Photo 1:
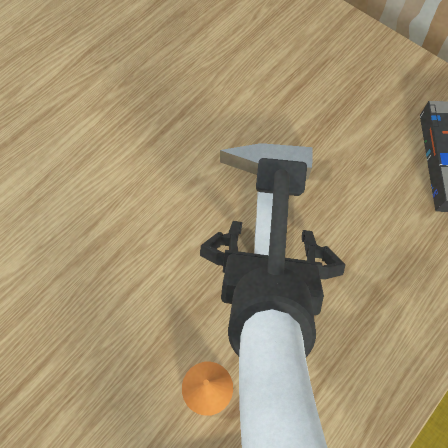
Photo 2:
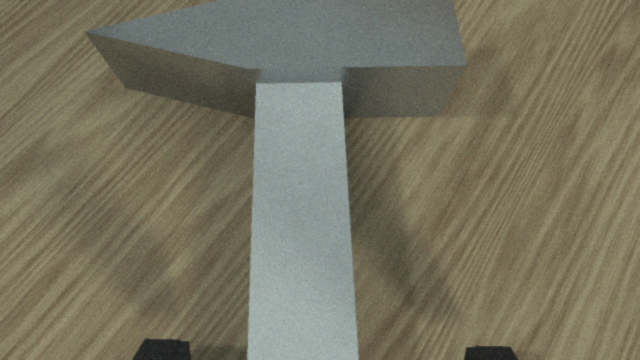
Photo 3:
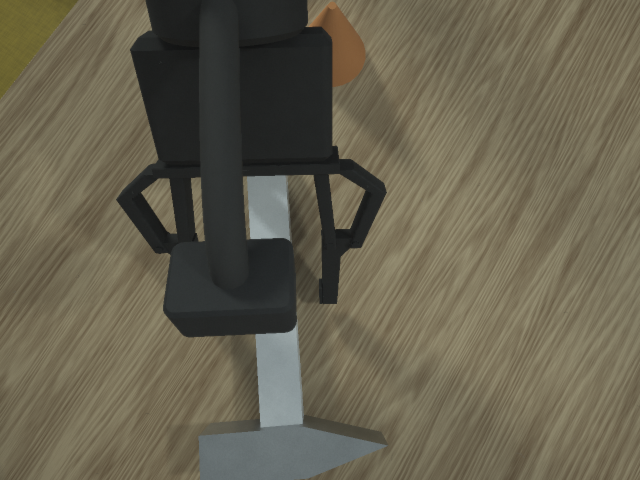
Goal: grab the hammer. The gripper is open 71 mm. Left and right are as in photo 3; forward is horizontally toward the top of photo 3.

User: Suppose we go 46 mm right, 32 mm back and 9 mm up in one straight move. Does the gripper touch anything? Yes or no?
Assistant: Yes
